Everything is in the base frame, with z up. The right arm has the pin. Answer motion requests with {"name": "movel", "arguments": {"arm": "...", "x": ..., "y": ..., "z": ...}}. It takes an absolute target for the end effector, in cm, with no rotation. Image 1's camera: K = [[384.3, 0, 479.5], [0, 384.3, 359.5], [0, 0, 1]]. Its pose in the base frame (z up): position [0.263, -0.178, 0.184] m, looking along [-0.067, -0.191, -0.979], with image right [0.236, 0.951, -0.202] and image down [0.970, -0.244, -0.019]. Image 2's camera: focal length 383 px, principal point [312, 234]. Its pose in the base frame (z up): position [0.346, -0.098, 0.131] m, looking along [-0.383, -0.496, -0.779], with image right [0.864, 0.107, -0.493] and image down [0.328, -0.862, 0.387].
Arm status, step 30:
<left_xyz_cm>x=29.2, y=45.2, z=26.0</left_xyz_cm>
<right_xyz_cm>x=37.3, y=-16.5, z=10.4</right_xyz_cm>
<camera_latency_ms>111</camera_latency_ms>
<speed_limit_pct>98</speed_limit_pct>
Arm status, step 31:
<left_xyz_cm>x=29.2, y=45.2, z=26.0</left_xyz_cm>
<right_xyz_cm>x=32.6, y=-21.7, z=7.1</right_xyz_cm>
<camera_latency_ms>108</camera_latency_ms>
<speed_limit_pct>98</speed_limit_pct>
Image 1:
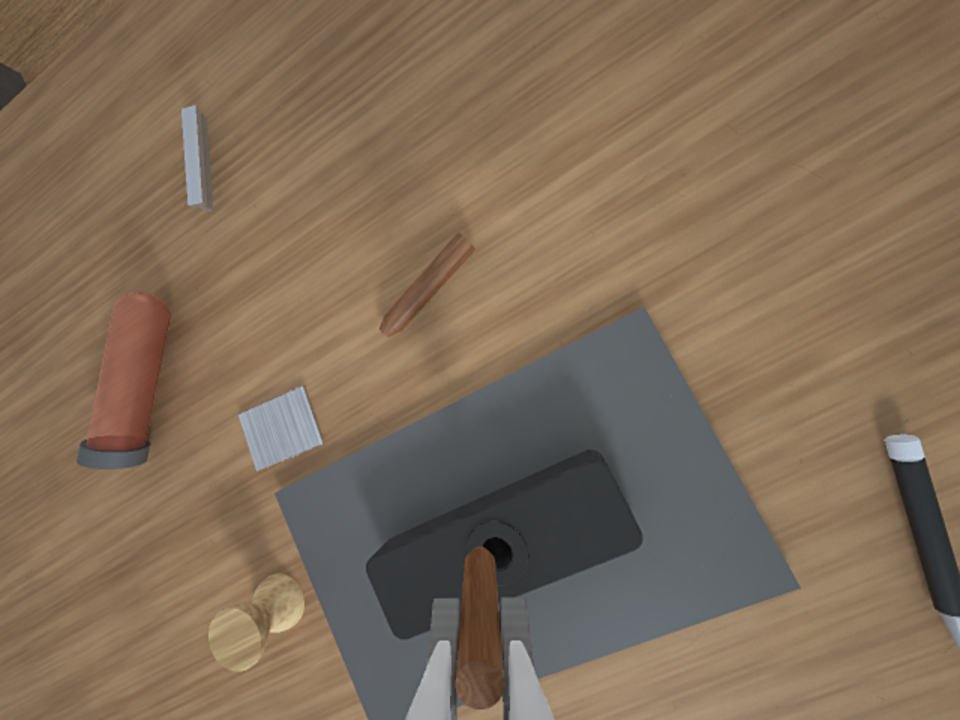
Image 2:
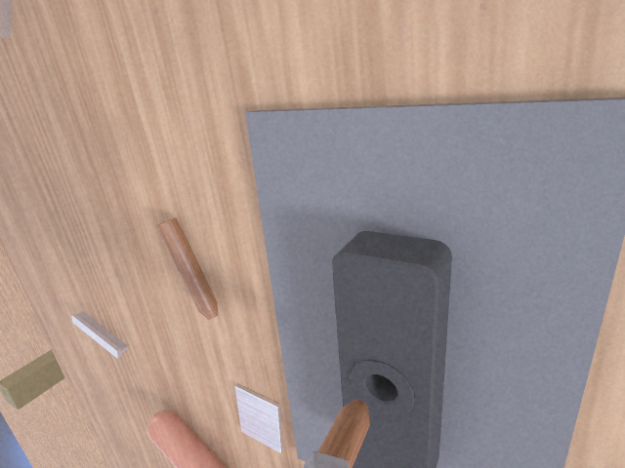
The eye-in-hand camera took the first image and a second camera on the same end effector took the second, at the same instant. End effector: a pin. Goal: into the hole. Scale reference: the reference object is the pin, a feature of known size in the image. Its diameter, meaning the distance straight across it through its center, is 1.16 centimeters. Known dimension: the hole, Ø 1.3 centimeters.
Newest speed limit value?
98%
